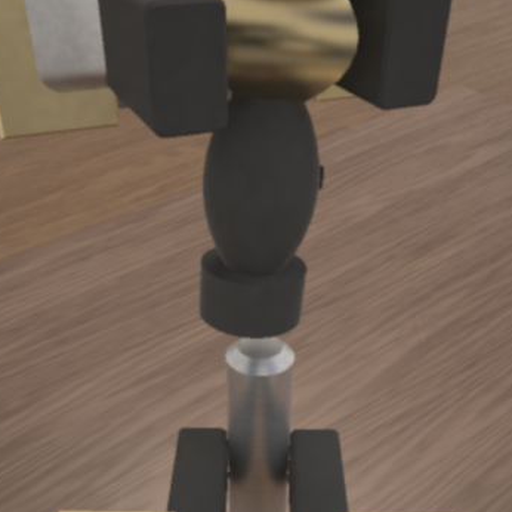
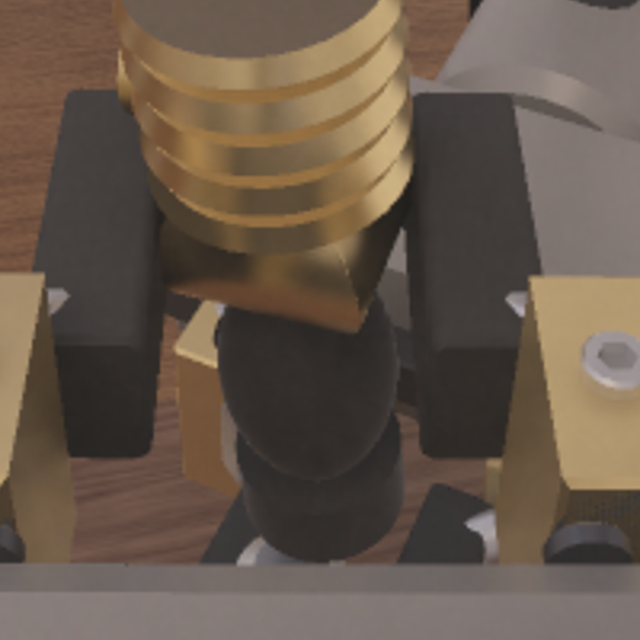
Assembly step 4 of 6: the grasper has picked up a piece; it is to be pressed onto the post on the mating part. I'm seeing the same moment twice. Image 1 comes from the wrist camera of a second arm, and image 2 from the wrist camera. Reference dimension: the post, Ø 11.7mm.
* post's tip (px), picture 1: [260, 345]
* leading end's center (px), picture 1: [249, 314]
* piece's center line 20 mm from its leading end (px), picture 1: [260, 187]
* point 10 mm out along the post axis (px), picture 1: [260, 294]
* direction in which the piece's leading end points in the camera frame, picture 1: [-0.09, 0.83, 0.56]
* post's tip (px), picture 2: [291, 567]
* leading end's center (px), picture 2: [324, 490]
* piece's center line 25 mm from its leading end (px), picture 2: [304, 331]
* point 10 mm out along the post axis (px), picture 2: [292, 508]
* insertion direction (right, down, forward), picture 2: [-0.02, 0.80, 0.60]
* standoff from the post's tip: 8.7 mm
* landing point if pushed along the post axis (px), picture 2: [323, 541]
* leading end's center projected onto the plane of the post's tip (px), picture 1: [249, 359]

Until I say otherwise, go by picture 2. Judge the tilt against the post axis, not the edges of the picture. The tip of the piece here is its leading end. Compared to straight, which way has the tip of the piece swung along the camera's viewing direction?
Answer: Away from the camera

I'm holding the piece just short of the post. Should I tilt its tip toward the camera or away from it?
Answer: Toward the camera.

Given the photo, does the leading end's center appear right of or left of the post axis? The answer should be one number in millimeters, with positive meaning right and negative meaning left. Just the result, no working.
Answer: 3.1

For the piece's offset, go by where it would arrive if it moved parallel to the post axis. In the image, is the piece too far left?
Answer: No

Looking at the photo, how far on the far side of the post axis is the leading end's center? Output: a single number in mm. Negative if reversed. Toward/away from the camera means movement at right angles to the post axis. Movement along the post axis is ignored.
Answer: 3.0

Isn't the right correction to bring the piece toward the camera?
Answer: Yes

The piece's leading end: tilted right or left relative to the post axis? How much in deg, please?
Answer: 5° right

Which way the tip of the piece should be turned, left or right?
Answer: It should be turned to the left.
